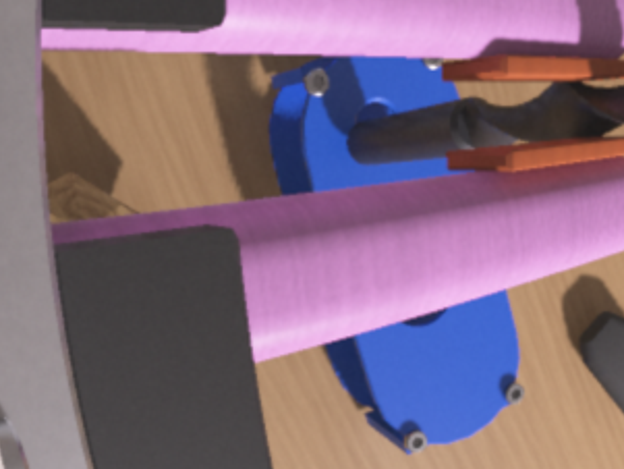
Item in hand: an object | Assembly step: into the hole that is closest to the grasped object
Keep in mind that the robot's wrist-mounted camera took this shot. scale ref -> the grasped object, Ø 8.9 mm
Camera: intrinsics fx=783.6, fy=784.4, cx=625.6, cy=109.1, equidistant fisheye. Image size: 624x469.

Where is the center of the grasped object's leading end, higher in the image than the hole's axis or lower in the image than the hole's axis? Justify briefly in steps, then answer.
Leading end at (365, 143), hole at (378, 124)
Gap along the axis ≈ 2.2 mm
Pushed straight in, it lands at (361, 143)
Its miss has a component of 18.5 px down in the image
Scale that way ≈ 4.96 px/mm
Offset = 18.5 / 4.96 = 3.7 mm
=> lower

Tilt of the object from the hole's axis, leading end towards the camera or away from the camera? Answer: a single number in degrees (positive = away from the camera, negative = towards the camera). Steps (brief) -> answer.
Leading end at (365, 143)
50 mm back along its center line: (498, 121)
If it were straight, that would be at (495, 144)
The difference has a component of 4.0 px away from the camera
At about 5.88 px/mm, that's 4.0 / 5.88 = 0.7 mm
Its tail end leans asin(0.7 / 50) = 1° that way, so its leading end points towards the camera
=> -1

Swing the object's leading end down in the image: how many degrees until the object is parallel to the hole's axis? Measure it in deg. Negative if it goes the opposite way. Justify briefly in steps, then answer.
Leading end at (365, 143)
50 mm back along its center line: (498, 121)
If it were straight, that would be at (495, 144)
The difference has a component of 22.3 px up in the image
At about 6.94 px/mm, that's 22.3 / 6.94 = 3.2 mm
Its tail end leans asin(3.2 / 50) = 4° that way, so its leading end points down in the image
=> -4

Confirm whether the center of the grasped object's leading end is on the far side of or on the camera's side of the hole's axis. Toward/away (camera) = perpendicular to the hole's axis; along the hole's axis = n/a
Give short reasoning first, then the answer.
Leading end at (365, 143), hole at (378, 124)
Gap along the axis ≈ 2.2 mm
Pushed straight in, it lands at (361, 143)
Its miss has a component of 17.6 px towards the camera
Scale that way ≈ 4.51 px/mm
Offset = 17.6 / 4.51 = 3.9 mm
=> camera's side
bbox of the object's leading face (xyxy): [349, 125, 381, 161]
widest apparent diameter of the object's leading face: 36 px
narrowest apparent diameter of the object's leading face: 32 px
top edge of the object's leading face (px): (364, 125)
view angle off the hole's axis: 23 degrees
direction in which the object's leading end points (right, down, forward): [-0.66, 0.10, 0.74]
